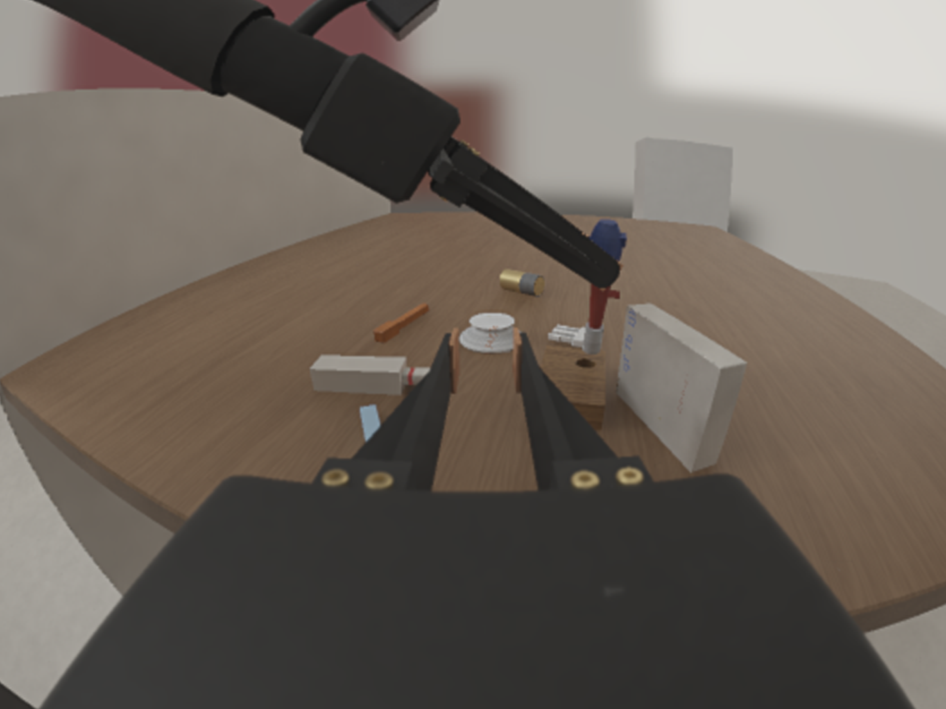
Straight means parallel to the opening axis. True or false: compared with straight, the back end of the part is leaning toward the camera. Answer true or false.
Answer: true
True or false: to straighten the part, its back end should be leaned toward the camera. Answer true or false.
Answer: false
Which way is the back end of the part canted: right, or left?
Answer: It's canted right.
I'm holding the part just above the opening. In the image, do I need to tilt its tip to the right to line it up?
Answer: Yes
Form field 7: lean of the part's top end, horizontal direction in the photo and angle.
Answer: Right, 3°
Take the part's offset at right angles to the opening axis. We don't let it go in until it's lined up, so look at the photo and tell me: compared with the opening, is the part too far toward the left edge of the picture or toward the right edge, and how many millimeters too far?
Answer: Toward the right edge, 3.0 mm
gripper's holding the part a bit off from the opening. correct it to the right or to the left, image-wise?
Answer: to the left
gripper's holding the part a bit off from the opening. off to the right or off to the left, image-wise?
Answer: to the right
